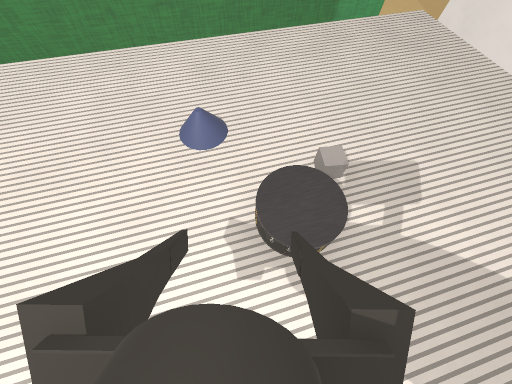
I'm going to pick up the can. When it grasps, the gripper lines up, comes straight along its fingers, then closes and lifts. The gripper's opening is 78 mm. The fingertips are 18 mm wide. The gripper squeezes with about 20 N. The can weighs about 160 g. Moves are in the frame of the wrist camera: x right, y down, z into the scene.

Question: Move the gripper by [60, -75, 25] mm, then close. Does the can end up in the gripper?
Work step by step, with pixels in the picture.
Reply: Open fingertips: [265, 147] and [354, 149]
Their height above the table: 68 mm
Way in: clear.
Between the pads: nothing. They close 43 mm to the side of it.
Answer: No
